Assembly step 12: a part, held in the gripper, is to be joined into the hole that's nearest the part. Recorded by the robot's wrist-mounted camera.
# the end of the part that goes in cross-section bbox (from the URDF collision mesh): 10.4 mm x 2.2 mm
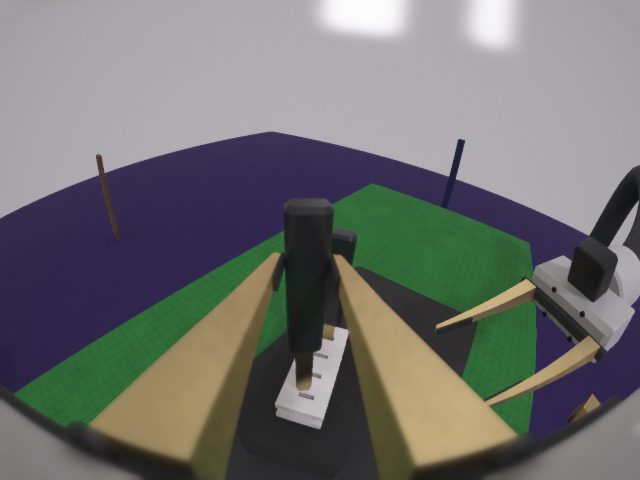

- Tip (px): (303, 390)
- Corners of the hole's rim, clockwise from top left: (299, 391), (314, 395), (313, 399), (297, 395)
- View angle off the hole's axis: 26 deg
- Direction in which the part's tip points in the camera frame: [-0.05, 0.85, 0.52]
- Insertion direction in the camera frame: [-0.08, 0.85, 0.53]
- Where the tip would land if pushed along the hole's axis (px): (302, 397)
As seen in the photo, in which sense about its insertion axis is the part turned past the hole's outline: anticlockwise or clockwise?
anticlockwise
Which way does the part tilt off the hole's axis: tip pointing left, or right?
Right
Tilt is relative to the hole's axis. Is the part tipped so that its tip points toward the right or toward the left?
Its tip points toward the right.
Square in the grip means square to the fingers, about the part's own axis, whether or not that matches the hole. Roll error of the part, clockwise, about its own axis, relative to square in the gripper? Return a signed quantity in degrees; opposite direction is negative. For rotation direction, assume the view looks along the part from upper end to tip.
-7
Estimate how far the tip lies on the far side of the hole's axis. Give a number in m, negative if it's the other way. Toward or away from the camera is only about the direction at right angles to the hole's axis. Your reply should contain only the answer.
-0.0020
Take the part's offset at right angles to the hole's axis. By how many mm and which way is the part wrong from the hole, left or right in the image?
2.3 mm left
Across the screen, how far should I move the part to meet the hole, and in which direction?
2.3 mm to the right
